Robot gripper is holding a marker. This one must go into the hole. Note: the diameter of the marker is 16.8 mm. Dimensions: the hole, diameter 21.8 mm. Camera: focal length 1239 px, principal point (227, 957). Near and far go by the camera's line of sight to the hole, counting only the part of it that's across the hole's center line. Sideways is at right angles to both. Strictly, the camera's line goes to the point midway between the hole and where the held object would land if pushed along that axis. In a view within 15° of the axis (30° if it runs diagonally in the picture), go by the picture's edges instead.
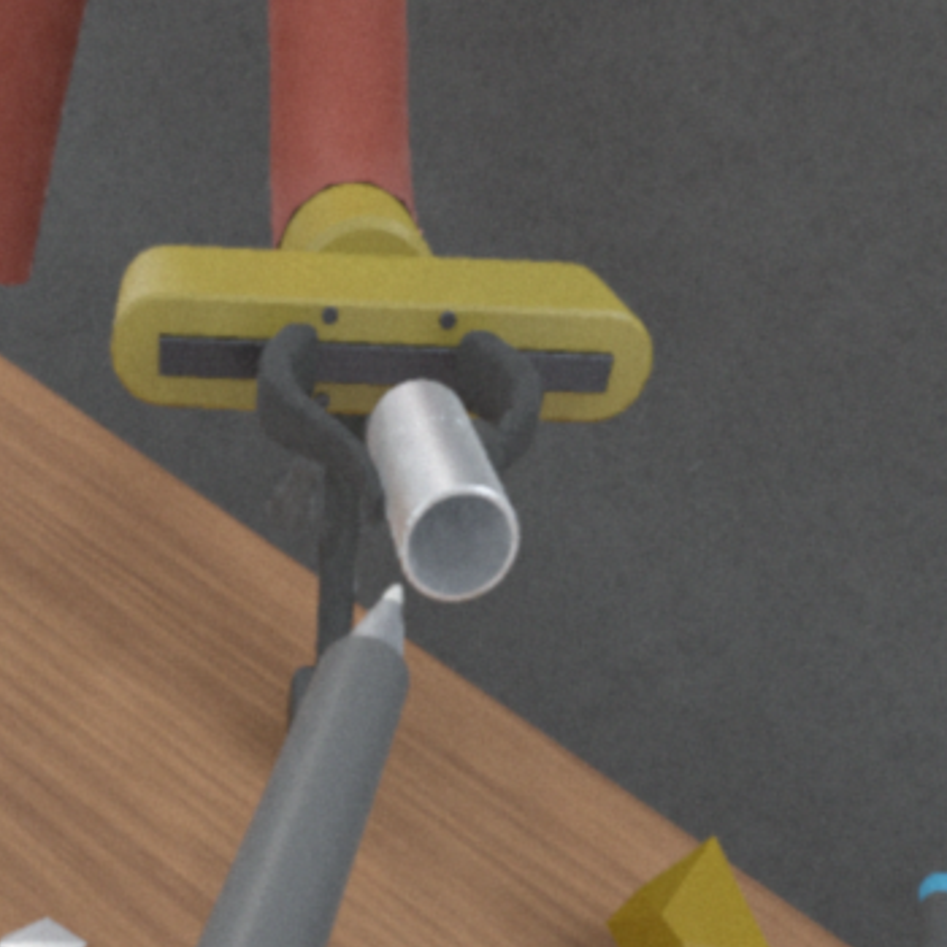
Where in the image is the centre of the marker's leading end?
(396, 589)
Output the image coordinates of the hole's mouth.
(459, 545)
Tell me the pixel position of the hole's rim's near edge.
(445, 497)
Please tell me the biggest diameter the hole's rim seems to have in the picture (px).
110 px
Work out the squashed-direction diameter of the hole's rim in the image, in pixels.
96 px
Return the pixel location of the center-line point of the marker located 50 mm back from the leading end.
(348, 717)
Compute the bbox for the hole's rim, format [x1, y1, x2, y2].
[406, 493, 512, 595]
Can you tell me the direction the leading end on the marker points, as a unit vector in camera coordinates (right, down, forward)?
[0.26, -0.65, 0.71]
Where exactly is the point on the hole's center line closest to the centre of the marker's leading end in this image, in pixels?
(469, 573)
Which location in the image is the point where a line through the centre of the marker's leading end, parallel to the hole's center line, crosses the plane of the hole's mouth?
(389, 561)
